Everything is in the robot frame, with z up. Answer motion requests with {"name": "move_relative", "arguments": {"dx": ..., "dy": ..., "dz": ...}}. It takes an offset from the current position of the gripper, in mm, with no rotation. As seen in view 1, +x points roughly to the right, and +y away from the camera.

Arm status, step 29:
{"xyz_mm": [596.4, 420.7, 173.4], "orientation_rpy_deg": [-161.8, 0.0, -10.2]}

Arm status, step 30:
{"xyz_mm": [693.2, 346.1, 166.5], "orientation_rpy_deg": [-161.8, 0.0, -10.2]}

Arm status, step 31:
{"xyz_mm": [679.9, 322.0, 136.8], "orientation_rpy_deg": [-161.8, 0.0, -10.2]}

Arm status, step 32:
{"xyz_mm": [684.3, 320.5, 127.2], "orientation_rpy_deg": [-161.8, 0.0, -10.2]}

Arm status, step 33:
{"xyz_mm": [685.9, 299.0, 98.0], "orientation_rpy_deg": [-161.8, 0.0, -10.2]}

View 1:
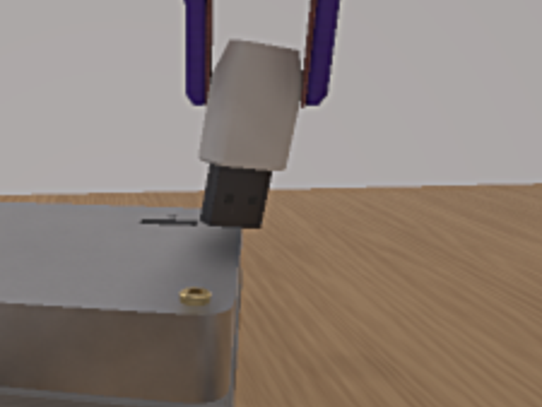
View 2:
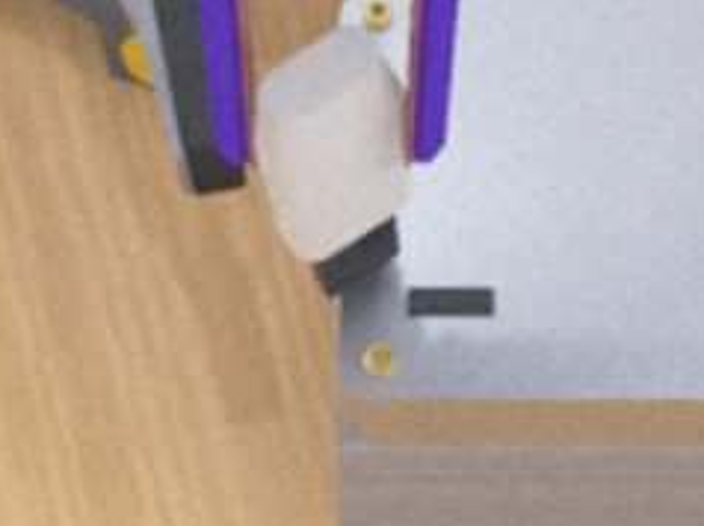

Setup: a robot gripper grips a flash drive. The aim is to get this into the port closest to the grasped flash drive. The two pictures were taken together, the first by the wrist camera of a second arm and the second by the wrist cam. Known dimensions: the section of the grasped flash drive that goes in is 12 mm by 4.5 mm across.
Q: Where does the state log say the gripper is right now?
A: [685.9, 299.0, 98.0]

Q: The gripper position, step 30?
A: [693.2, 346.1, 166.5]
